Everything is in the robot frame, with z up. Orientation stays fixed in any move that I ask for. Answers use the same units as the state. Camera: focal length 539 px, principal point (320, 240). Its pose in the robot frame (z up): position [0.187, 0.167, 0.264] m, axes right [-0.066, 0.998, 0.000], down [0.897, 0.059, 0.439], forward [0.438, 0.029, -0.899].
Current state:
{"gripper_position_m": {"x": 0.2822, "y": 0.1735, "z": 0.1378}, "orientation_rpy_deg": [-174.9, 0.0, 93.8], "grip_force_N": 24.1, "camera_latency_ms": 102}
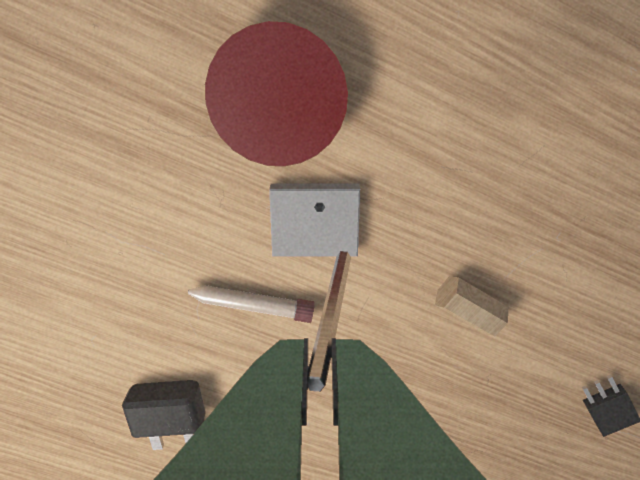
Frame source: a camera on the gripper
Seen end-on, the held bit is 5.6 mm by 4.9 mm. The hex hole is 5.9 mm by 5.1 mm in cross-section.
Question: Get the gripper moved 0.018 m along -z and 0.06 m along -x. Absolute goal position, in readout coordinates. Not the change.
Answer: {"x": 0.2222, "y": 0.1735, "z": 0.1198}
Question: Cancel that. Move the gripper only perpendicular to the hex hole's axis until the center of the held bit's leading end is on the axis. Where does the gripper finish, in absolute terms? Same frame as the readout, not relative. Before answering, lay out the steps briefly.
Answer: Now at {"x": 0.2822, "y": 0.1735, "z": 0.1378}
Move by {"x": 0.0113, "y": -0.0085, "z": 0.0000}
x: 0.2822 + 0.0113 = 0.2935
y: 0.1735 - 0.0085 = 0.1650
z: 0.1378 + 0.0000 = 0.1378
Answer: {"x": 0.2935, "y": 0.1650, "z": 0.1378}
